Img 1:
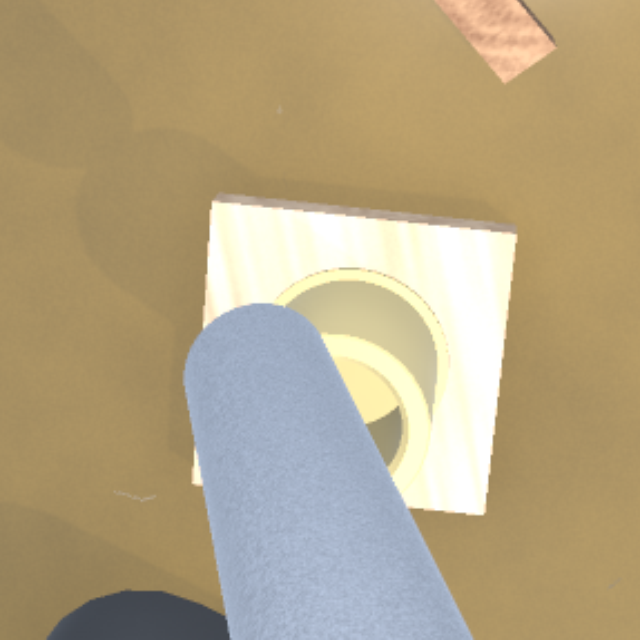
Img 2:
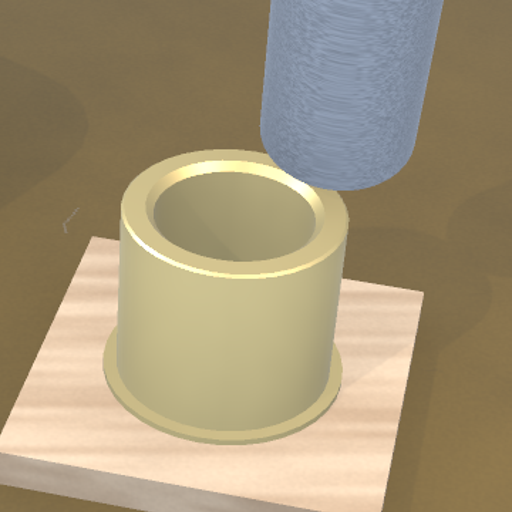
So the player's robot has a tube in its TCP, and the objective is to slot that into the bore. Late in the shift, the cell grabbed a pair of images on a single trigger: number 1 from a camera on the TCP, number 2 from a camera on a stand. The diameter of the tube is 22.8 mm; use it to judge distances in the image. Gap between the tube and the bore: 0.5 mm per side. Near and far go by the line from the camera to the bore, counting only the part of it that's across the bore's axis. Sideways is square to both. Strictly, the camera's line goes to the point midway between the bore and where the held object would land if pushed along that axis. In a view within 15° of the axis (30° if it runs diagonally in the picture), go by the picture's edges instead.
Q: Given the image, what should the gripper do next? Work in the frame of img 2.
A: Tilt the tube's back end 17.4 degrees away from the camera, pivoting on its tip. Move the tube 13.7 mm left and 10.0 mm towards the camera. Then slide it straight in.
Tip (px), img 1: (257, 372)
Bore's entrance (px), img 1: (330, 429)
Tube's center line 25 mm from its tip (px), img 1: (279, 437)
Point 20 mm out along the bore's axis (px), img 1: (313, 486)
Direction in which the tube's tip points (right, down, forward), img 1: [-0.28, -0.17, 0.95]
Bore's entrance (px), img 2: (235, 209)
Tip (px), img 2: (337, 130)
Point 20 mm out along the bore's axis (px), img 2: (245, 88)
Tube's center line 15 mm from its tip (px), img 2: (348, 58)
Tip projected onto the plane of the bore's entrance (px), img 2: (331, 180)
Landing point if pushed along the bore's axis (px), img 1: (267, 351)
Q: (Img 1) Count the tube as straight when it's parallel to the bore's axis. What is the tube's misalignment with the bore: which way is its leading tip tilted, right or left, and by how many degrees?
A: Left, 16.0 degrees
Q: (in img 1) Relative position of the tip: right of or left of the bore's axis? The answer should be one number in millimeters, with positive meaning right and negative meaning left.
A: -14.4
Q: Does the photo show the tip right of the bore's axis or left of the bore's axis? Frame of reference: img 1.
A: Left
